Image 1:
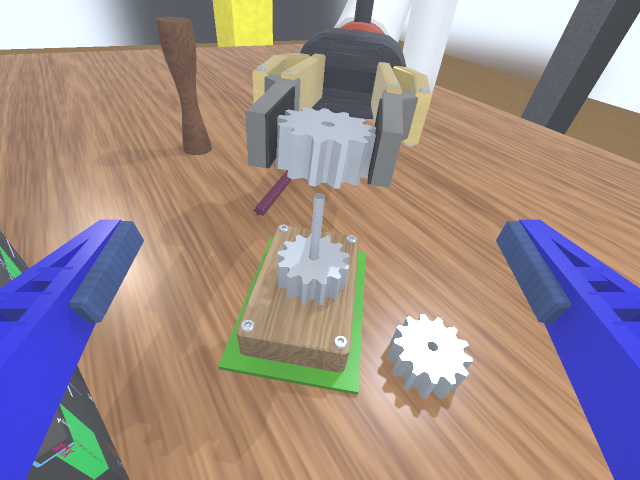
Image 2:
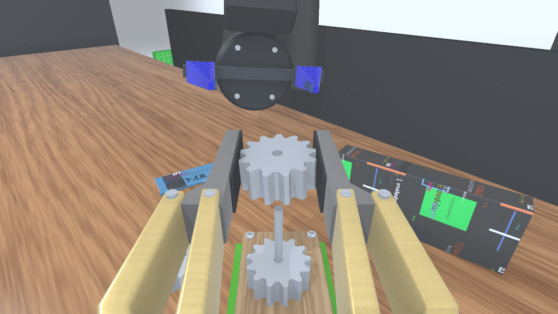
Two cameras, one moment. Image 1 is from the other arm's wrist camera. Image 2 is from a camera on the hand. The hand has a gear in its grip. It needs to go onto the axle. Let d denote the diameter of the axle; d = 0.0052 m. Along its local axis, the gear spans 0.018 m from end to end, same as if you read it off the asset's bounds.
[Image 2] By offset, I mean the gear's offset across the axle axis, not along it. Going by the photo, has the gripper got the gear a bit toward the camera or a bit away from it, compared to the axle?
A bit away from the camera, 2 mm.
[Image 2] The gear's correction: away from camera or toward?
Toward the camera.
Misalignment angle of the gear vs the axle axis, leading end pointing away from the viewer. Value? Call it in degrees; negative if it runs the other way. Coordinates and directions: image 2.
4
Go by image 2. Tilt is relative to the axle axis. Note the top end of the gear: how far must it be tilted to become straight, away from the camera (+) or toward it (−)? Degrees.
4°
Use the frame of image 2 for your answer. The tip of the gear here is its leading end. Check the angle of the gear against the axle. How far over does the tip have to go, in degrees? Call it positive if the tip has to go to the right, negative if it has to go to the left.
-2°
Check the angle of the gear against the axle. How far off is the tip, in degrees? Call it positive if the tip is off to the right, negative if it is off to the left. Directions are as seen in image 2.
+2°
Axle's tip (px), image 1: (319, 195)
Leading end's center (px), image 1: (322, 164)
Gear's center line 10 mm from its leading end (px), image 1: (325, 142)
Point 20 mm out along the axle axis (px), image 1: (323, 158)
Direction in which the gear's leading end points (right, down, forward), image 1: [-0.13, 0.78, 0.62]
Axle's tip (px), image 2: (278, 208)
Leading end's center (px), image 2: (278, 180)
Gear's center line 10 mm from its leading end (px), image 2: (278, 165)
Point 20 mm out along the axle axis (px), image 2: (278, 179)
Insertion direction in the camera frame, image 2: [0.00, 0.88, 0.48]
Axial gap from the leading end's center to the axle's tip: 18 mm
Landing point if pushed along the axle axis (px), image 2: (278, 206)
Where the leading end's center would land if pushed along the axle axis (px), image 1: (318, 198)
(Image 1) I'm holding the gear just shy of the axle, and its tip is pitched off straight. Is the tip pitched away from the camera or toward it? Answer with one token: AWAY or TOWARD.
TOWARD
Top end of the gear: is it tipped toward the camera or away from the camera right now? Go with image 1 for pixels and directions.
away
